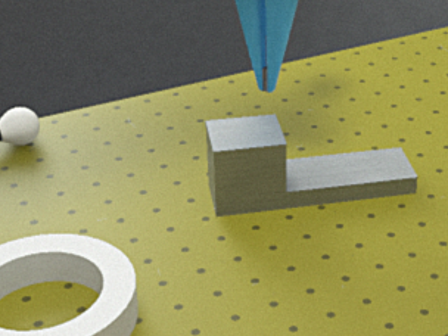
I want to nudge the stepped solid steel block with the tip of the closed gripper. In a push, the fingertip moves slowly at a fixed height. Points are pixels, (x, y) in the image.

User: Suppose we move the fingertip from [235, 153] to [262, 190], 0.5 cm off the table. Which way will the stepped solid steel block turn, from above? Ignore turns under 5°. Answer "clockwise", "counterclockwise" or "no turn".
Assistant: counterclockwise
